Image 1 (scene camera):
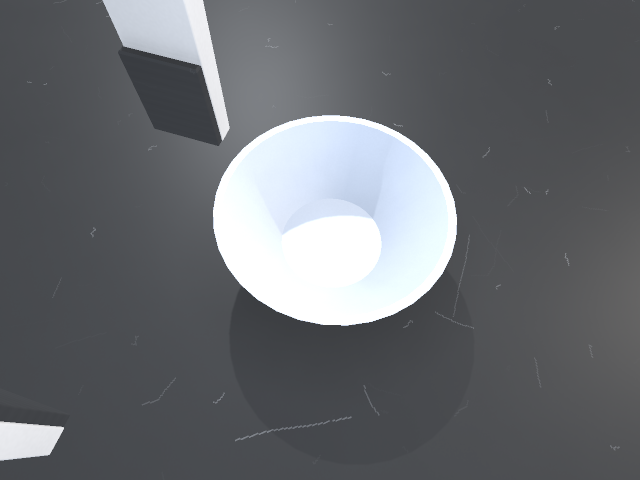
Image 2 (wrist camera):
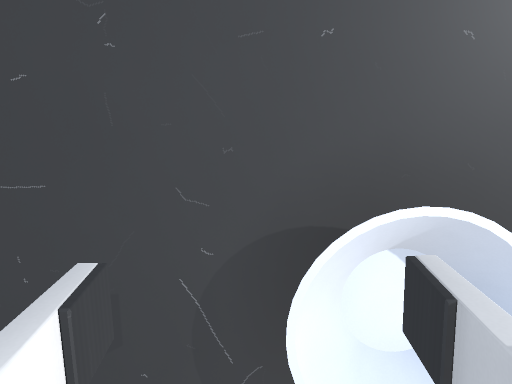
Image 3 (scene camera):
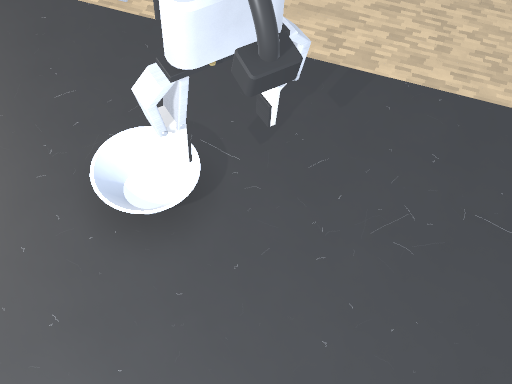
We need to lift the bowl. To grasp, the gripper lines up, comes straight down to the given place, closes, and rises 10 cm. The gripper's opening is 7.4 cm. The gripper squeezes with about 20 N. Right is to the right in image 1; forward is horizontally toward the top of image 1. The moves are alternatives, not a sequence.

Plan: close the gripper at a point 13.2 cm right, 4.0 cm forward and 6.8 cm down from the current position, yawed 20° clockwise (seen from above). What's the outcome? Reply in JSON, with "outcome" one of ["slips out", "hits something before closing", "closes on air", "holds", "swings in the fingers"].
{"outcome": "closes on air"}

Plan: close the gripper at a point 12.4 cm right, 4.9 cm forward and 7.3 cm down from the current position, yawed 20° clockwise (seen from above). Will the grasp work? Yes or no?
No

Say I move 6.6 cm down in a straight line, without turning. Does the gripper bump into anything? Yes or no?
Yes

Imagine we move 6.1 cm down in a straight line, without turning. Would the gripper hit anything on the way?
Yes

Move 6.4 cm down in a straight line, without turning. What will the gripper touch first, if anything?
The bowl
